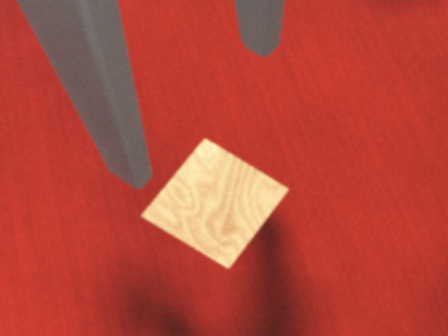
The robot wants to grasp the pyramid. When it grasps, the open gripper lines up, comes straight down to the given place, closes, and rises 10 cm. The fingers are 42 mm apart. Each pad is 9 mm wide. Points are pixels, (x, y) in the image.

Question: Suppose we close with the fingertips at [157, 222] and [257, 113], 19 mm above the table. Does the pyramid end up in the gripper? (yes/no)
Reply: yes
